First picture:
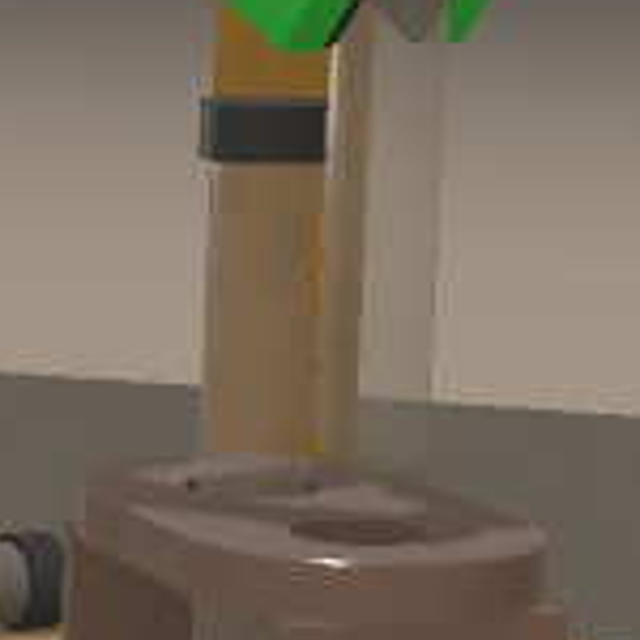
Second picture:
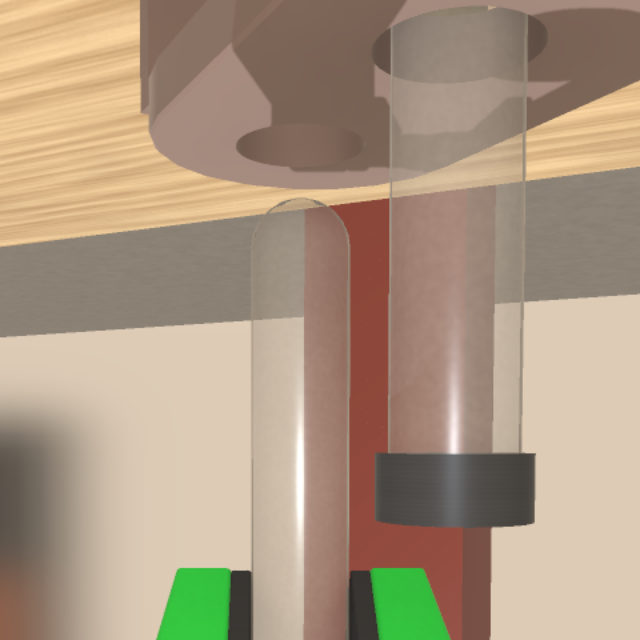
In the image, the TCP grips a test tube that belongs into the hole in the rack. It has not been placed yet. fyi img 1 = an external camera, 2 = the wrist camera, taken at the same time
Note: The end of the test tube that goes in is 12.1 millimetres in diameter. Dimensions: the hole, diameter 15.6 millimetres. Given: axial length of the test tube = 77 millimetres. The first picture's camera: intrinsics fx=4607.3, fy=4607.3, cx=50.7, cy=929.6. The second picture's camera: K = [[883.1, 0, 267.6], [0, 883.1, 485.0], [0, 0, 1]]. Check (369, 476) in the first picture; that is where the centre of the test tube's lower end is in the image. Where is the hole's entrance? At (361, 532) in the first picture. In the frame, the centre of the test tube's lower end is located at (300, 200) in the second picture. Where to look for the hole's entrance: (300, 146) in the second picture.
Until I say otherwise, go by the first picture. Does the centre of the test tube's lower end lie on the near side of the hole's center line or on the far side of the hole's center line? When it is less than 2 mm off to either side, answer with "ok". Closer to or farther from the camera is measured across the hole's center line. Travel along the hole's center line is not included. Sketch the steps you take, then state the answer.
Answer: The first picture: tip at (369, 476), hole at (361, 532)
The second picture: tip at (300, 200), hole at (300, 146)
Let g be the gap along the axis, d the offset away from the first picture's camera, and s the offset to the right in the first picture
s ≈ 0.6 mm
In the first picture it looks 6.0 mm out along the axis: 0.98 g + 0.18 d = 6.0
In the second picture it looks 0.0 mm across the axis (right is positive): 0.8 d + 0.6 s = 0.0
Solving: g = 6.2 mm, d = -0.4 mm
Final answer: ok
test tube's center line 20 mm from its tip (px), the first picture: (377, 287)
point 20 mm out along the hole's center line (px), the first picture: (369, 345)
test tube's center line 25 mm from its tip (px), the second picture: (300, 406)
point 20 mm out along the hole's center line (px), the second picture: (300, 314)
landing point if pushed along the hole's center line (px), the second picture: (300, 149)
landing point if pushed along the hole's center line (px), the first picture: (367, 533)
